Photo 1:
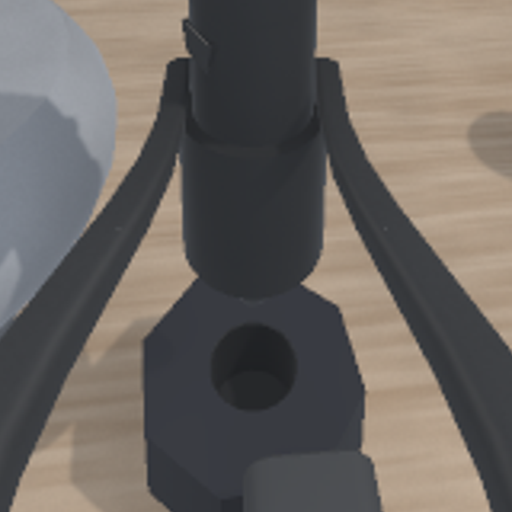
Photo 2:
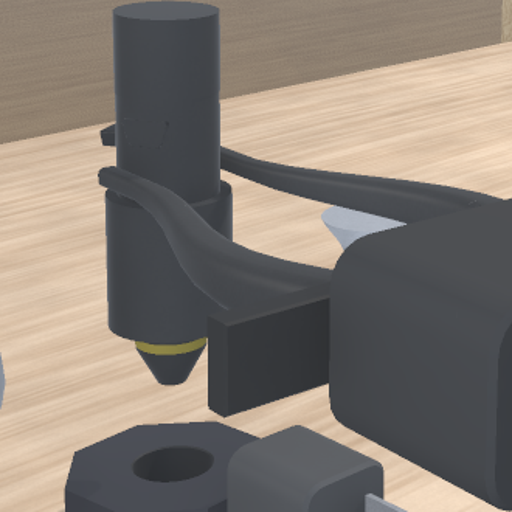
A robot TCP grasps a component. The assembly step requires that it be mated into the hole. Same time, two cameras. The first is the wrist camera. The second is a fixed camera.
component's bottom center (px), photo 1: (253, 290)
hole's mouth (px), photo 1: (253, 364)
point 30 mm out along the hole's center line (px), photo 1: (253, 265)
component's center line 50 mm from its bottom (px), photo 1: (253, 103)
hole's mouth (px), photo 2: (172, 463)
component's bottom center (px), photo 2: (172, 379)
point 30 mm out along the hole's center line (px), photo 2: (171, 353)
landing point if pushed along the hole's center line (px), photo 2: (173, 463)
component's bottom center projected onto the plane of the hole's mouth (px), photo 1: (253, 365)

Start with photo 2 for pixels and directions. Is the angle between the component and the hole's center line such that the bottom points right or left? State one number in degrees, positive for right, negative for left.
0

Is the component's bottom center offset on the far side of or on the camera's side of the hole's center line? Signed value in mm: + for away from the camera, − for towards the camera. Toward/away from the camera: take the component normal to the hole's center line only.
0

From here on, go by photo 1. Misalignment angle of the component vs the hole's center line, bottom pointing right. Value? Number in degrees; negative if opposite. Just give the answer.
0

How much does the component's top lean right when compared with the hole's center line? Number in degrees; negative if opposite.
0
